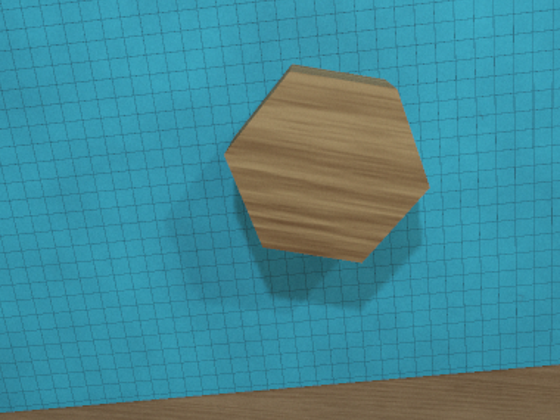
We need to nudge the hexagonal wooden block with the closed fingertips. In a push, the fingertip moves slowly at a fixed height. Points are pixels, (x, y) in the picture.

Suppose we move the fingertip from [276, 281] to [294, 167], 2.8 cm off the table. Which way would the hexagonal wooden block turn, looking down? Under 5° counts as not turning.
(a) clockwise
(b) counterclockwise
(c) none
a
